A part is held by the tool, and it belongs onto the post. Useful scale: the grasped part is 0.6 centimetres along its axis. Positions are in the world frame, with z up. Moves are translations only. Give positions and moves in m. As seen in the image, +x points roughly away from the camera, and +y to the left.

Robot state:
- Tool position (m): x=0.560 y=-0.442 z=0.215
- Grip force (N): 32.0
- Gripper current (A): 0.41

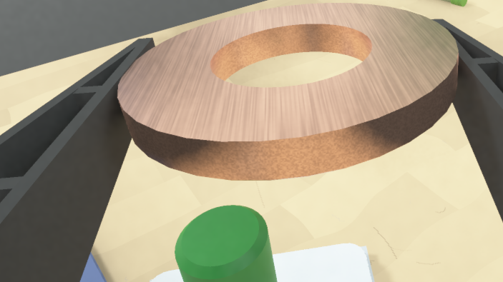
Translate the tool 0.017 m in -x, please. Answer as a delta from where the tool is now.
x=-0.017 y=0.000 z=0.000
